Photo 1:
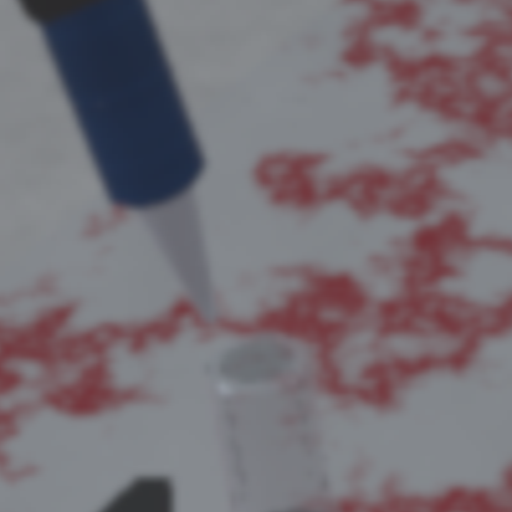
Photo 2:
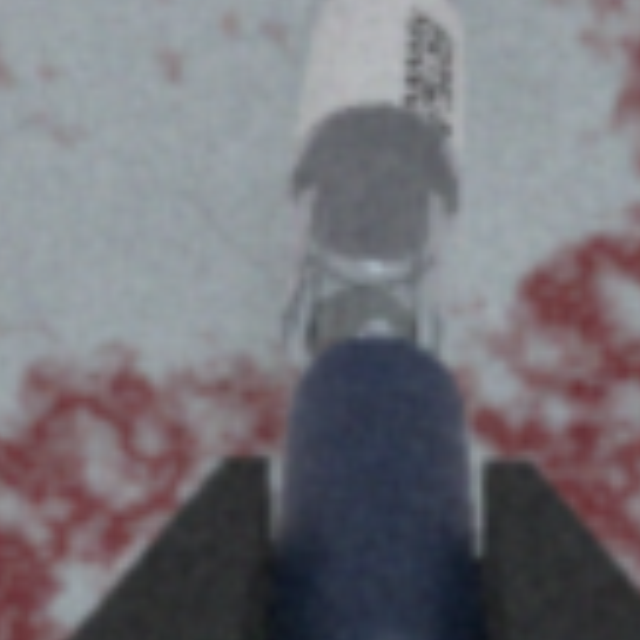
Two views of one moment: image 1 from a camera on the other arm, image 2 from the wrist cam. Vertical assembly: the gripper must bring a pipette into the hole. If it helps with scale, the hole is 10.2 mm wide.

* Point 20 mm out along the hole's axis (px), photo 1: (236, 233)
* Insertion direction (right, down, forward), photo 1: [0.07, 0.82, 0.56]
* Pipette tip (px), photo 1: (211, 319)
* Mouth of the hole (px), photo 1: (257, 361)
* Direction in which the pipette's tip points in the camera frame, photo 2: [-0.04, -0.29, 0.95]
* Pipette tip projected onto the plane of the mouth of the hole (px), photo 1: (220, 365)

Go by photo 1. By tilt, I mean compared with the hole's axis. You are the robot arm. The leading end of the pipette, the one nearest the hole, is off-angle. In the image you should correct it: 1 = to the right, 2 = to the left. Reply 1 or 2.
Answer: 2
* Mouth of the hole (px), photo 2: (361, 336)
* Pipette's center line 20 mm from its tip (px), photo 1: (162, 194)
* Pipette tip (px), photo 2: (377, 328)
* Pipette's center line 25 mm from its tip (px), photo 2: (377, 430)
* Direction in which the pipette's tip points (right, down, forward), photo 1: [0.24, 0.78, 0.58]
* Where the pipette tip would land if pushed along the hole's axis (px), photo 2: (380, 289)
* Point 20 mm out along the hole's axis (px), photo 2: (351, 451)
